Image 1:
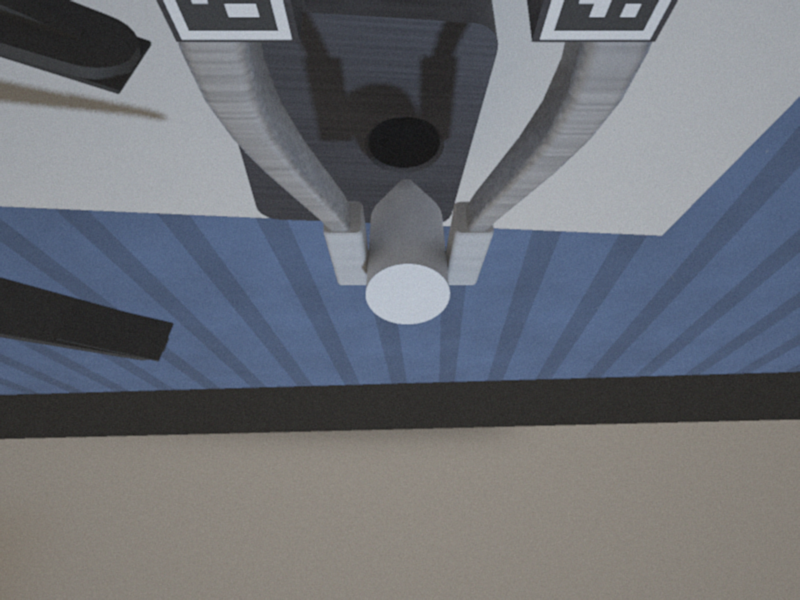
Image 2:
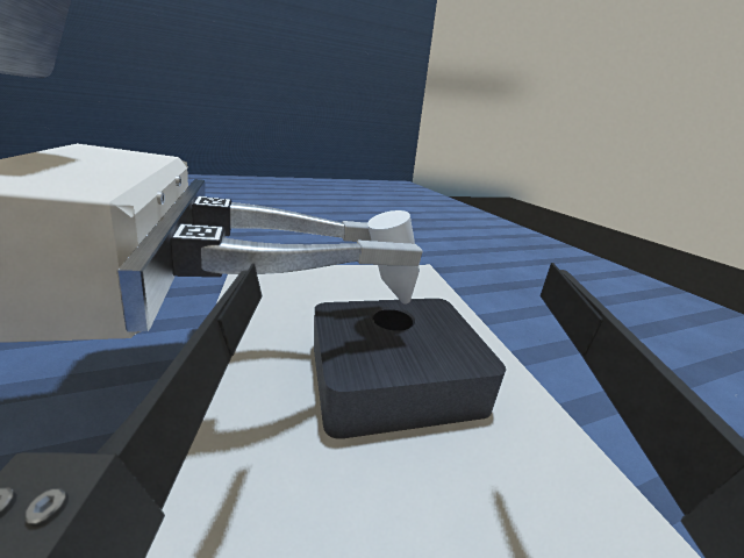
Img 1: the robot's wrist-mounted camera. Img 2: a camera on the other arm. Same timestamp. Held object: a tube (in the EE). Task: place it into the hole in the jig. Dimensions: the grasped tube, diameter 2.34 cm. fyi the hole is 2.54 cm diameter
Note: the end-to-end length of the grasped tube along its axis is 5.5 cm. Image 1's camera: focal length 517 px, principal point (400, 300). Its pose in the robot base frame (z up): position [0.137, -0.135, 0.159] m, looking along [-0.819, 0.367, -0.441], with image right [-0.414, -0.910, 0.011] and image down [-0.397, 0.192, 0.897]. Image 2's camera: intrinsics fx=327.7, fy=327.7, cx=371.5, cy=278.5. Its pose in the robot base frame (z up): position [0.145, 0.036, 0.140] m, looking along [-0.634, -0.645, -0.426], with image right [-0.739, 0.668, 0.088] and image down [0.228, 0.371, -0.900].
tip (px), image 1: (406, 186)
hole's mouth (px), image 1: (404, 146)
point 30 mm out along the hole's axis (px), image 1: (405, 217)
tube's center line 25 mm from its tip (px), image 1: (406, 229)
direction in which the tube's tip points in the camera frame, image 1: [0.00, -0.71, 0.71]
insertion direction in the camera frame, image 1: [-0.01, -0.90, 0.44]
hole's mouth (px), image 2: (393, 318)
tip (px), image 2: (405, 301)
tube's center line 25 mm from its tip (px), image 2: (398, 267)
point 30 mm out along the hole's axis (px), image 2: (399, 275)
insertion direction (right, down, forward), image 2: [-0.09, 0.90, 0.43]
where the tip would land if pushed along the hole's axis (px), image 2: (403, 316)
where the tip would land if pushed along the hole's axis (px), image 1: (405, 160)
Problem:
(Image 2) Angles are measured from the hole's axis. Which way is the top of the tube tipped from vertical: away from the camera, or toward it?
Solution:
toward
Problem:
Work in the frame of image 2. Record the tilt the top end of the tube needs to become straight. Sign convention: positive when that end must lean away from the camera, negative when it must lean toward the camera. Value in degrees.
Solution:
9°
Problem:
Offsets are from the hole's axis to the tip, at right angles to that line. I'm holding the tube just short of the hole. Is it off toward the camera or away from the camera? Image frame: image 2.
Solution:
It's off away from the camera.
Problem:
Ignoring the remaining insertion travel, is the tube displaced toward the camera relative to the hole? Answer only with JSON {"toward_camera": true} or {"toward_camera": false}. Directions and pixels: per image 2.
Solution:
{"toward_camera": false}
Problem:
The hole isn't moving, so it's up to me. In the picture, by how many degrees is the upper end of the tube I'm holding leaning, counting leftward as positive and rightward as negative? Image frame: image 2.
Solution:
17°
